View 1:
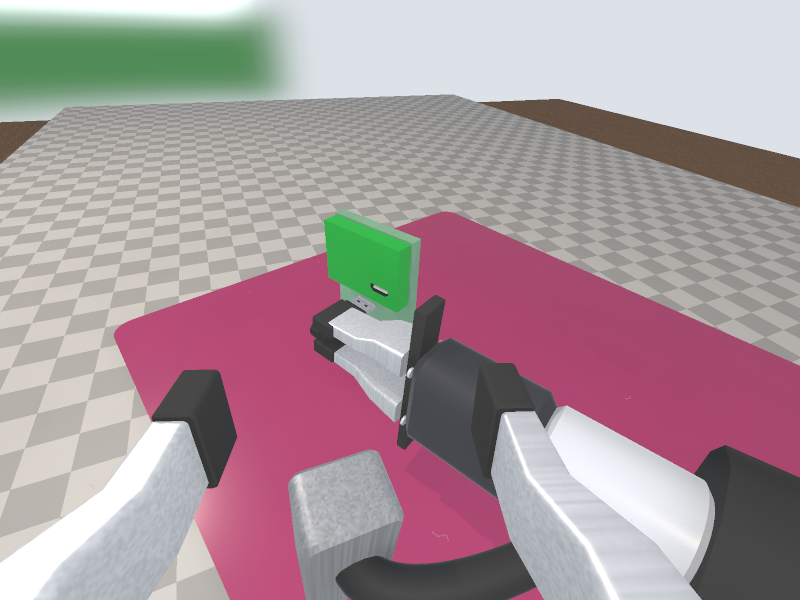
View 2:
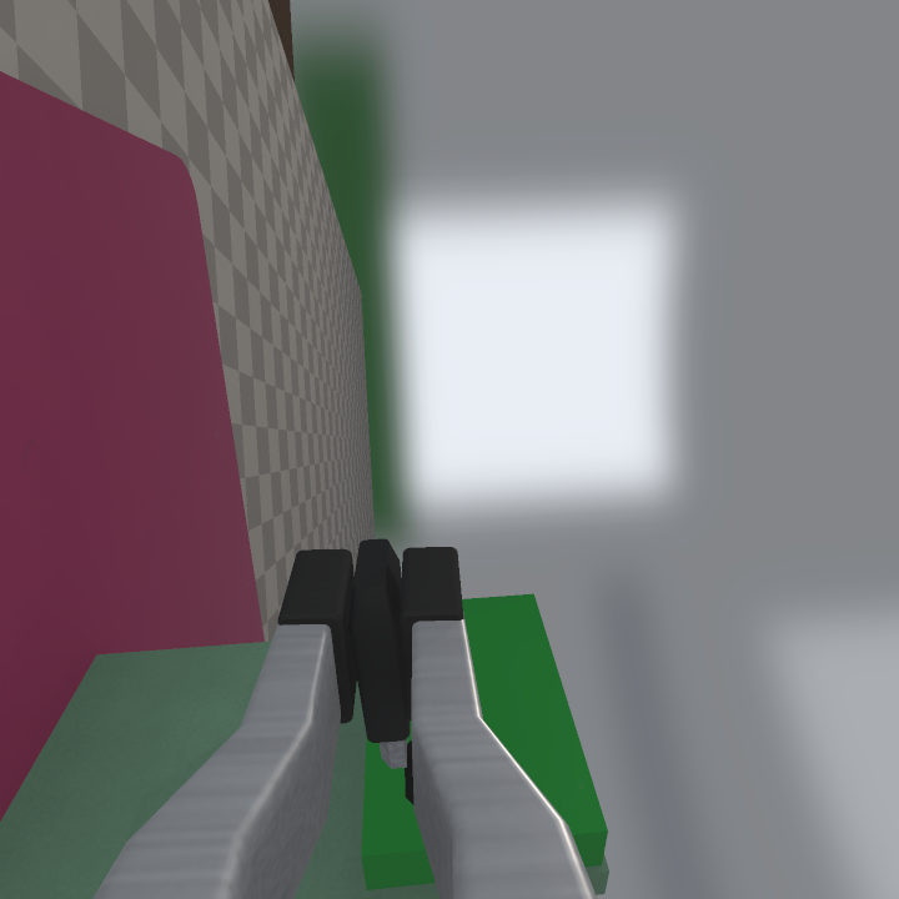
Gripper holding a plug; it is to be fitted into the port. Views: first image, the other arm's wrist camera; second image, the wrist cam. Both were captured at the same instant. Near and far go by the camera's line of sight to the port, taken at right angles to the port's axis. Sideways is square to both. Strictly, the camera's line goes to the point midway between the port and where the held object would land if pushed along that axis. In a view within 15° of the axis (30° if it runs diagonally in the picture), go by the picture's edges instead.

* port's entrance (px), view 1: (379, 290)
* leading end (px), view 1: (367, 303)
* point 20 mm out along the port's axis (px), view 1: (356, 304)
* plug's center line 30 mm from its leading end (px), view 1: (330, 327)
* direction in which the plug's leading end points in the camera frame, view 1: [0.65, -0.45, 0.61]
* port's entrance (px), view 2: (417, 770)
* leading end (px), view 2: (395, 734)
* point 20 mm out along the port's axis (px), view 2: (412, 699)
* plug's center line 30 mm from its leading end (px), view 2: (378, 608)
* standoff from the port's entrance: 11.1 mm
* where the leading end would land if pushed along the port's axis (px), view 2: (398, 771)
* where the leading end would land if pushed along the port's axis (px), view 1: (379, 295)
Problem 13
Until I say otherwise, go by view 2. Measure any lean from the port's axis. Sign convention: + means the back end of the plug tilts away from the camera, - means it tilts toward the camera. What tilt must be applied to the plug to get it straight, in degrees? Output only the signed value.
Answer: -1.6
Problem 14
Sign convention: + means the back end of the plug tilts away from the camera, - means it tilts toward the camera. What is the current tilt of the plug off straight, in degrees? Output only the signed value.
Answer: +1.6
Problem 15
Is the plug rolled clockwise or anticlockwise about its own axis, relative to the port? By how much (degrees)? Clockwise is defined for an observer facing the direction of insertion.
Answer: clockwise, 2.2°
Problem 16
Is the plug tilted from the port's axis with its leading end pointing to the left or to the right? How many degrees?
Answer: right, 1.7°
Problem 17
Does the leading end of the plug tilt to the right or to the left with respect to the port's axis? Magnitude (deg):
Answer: right, 1.7°
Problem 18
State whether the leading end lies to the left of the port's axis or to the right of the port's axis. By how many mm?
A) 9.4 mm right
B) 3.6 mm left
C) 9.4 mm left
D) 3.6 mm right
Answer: B
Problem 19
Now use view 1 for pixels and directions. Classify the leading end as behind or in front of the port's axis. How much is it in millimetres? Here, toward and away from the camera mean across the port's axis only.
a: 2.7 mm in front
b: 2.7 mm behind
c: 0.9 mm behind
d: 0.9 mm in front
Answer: b
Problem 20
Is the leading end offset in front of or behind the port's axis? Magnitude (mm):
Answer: behind, 2.7 mm
